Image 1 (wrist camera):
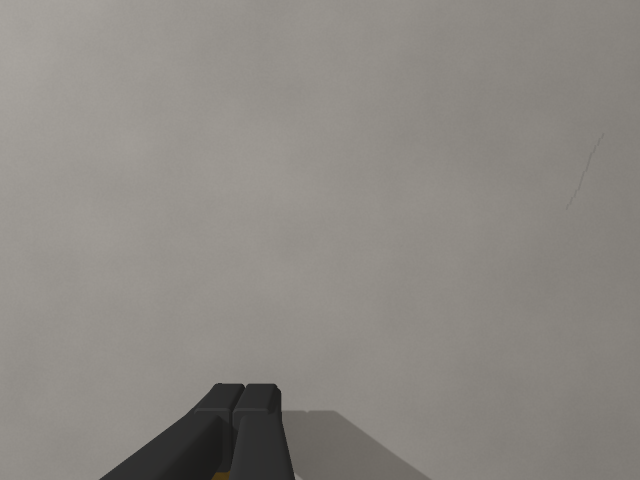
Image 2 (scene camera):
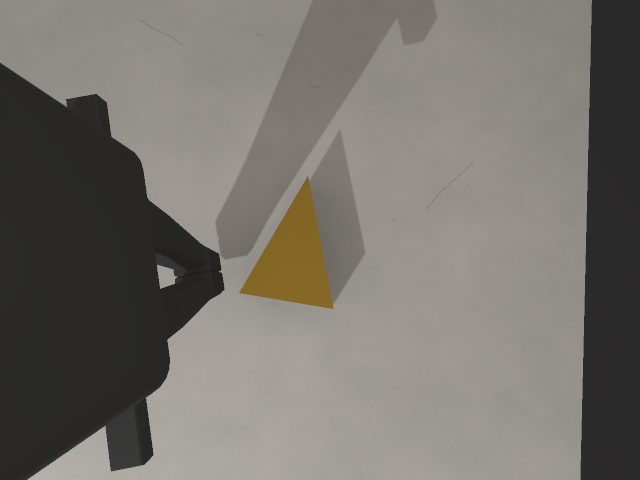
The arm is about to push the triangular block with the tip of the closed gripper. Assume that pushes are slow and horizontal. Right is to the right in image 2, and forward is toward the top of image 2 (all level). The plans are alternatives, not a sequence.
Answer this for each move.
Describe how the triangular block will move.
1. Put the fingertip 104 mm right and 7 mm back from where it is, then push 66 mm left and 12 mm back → It slides, and turns clockwise by about 50° (seen from above).
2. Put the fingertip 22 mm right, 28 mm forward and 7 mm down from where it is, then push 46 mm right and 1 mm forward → It slides, and turns clockwise by about 50° (seen from above).
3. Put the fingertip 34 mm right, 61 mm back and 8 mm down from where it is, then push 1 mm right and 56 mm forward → It slides, and turns clockwise by about 15° (seen from above).
